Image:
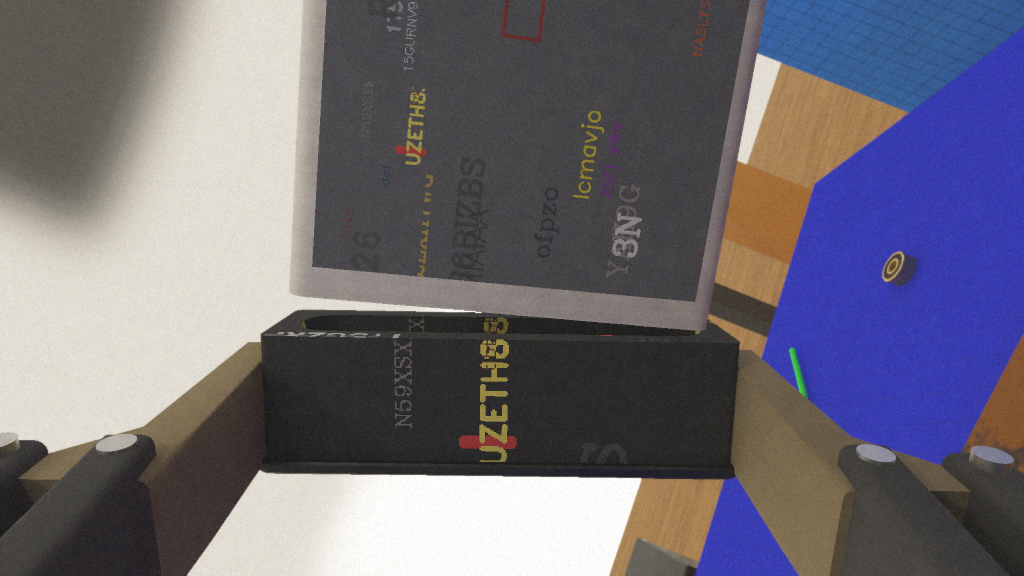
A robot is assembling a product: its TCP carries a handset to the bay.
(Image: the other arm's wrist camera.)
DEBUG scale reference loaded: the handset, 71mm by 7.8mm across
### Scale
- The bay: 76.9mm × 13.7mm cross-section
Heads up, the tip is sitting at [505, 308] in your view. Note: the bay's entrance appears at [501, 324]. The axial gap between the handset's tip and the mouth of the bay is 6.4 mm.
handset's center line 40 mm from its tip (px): [534, 64]
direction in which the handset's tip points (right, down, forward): [-0.12, 0.97, 0.21]
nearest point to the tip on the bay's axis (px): [502, 292]
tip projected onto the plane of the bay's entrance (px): [504, 345]
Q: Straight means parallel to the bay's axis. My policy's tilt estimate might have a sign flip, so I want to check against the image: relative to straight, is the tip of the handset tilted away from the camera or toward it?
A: The tip is tilted away from the camera.
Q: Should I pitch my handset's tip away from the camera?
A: No.
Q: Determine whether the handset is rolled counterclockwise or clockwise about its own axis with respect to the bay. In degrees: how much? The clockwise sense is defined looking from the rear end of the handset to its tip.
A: counterclockwise, 6°
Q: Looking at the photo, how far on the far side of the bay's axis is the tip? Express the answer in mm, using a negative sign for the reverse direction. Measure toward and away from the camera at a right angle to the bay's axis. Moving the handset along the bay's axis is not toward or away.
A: -15.1
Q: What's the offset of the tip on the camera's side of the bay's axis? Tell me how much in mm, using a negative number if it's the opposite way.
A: 15.1
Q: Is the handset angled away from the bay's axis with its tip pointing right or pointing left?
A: left
